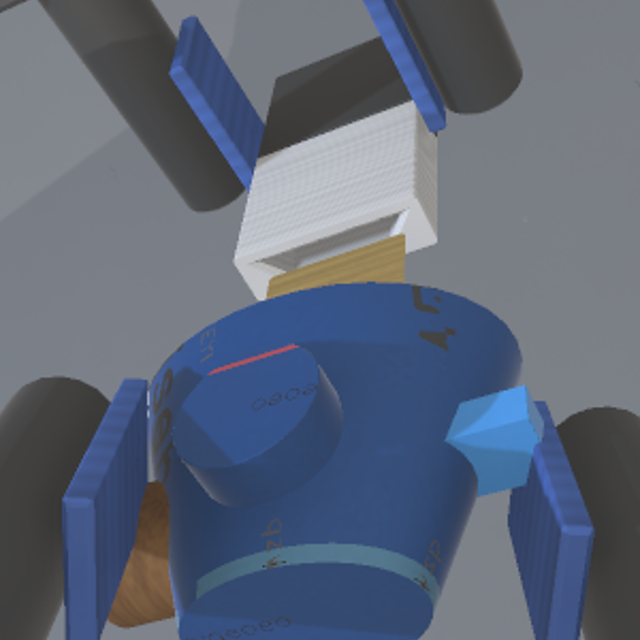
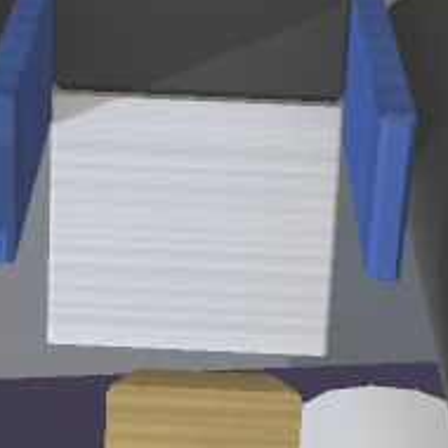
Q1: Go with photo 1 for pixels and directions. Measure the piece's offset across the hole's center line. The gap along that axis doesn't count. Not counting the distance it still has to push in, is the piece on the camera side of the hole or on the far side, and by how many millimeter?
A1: On the camera side, 2 mm.
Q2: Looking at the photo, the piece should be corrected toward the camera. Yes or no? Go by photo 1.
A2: No
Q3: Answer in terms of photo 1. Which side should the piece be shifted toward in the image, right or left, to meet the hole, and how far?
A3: Left, 1 mm
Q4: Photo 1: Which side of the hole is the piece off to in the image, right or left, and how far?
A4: Right, 1 mm
